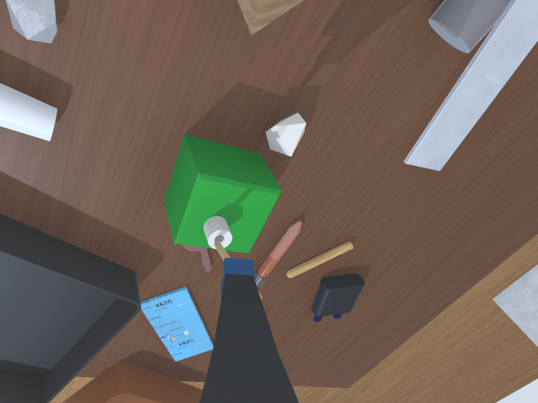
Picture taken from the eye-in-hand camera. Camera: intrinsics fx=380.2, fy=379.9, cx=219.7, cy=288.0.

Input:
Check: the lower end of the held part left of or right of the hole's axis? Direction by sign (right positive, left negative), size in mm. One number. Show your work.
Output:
Tip at (215, 240), hole at (220, 239)
Gap along the axis ≈ 0.2 mm
Pushed straight in, it lands at (214, 240)
Its miss has a component of 5.1 px left
Scale that way ≈ 1.83 px/mm
Offset = 5.1 / 1.83 = 2.8 mm
So: -2.8
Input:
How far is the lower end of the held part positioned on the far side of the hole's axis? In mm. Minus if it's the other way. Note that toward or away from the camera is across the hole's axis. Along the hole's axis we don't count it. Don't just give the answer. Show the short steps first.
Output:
Tip at (215, 240), hole at (220, 239)
Gap along the axis ≈ 0.2 mm
Pushed straight in, it lands at (214, 240)
Its miss has a component of 1.3 px toward the camera
Scale that way ≈ 1.37 px/mm
Offset = 1.3 / 1.37 = 0.9 mm
So: -0.9
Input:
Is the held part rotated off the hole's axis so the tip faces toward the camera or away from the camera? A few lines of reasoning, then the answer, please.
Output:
If it were straight, the held part would be seen about 42° from end-on
It's seen about 27° from end-on
Its tail end leans 42 - 27 = 15° toward the camera, so its tip points away from the camera
So: Away
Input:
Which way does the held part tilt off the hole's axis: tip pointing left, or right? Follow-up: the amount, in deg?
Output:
Left, 6°
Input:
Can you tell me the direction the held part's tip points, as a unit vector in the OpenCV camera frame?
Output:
[-0.26, -0.49, 0.83]
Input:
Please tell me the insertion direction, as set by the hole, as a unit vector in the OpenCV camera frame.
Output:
[-0.23, -0.72, 0.65]
